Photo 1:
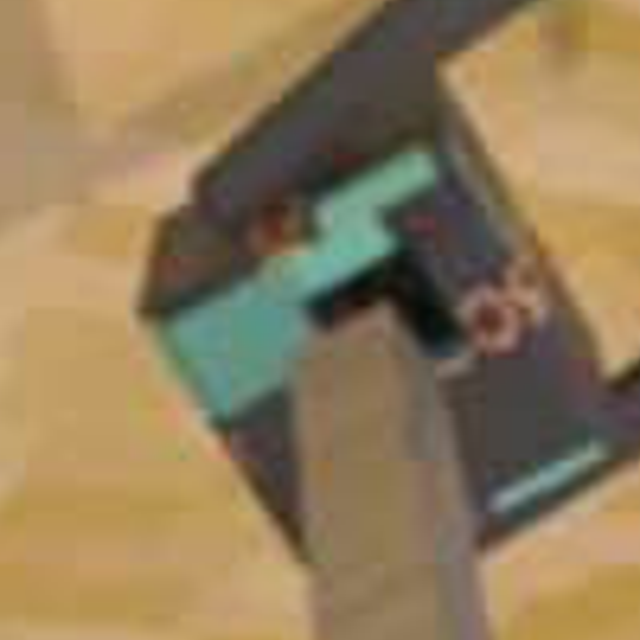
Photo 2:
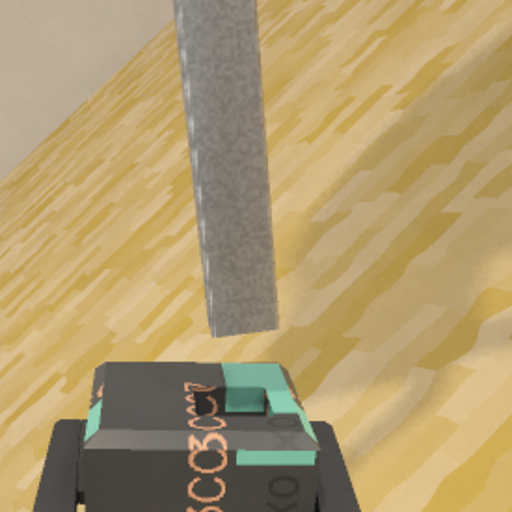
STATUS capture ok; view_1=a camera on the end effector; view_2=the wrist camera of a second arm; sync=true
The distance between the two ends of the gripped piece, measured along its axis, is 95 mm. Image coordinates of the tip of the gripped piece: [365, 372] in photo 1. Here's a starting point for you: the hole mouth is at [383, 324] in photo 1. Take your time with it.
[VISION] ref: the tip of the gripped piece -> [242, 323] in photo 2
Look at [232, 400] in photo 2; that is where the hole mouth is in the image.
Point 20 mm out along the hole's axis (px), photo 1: [387, 411]
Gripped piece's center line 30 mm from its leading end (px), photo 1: [395, 571]
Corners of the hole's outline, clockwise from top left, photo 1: [293, 302], [407, 239], [472, 346], [360, 407]
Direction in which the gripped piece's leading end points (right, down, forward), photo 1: [-0.04, -0.45, 0.89]
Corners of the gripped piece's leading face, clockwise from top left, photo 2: [207, 318], [271, 309], [280, 329], [212, 338]
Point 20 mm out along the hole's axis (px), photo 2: [239, 273]
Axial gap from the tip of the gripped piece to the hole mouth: 12.1 mm
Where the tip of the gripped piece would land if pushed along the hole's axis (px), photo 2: [237, 397]
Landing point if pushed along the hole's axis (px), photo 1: [364, 322]

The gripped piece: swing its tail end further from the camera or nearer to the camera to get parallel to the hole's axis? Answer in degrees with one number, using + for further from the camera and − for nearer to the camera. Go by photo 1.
-8

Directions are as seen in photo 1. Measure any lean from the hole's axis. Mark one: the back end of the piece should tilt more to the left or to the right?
left

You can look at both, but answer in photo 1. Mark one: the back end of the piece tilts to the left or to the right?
right

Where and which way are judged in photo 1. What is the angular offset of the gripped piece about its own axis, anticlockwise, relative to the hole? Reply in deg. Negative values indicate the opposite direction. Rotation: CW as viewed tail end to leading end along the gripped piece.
0
